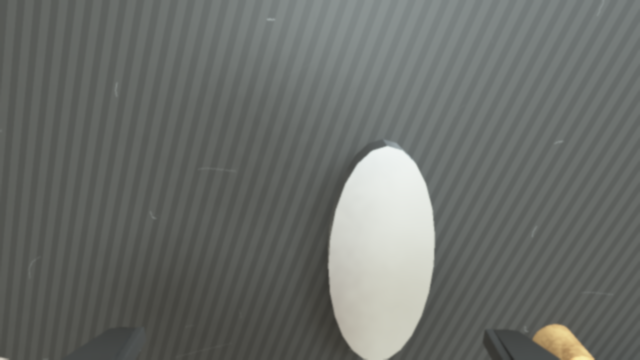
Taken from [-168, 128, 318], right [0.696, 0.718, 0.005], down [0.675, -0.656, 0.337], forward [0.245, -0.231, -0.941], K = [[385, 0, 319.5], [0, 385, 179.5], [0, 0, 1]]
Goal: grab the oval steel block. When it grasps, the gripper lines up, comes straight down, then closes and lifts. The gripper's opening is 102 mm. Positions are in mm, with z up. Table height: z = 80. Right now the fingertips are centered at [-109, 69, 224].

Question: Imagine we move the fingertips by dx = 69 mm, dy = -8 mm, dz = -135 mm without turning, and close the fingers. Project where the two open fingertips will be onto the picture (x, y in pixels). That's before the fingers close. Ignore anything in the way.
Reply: [303, 256] and [452, 257]

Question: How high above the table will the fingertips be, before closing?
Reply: 8 mm

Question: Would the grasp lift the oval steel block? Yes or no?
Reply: Yes

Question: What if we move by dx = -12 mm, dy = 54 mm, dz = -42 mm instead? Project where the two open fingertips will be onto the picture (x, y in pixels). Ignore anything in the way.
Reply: [257, 148] and [536, 151]

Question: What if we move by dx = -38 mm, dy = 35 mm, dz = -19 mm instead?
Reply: [140, 151] and [476, 155]

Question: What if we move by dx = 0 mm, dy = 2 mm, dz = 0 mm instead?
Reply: [149, 330] and [487, 332]

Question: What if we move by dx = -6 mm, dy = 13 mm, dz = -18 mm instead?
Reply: [177, 263] and [482, 265]

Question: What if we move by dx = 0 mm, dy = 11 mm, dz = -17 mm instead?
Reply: [186, 279] and [489, 281]

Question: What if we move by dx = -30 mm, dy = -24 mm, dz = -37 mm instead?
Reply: [83, 255] and [347, 257]

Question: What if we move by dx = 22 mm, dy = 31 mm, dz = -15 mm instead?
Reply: [274, 286] and [578, 289]
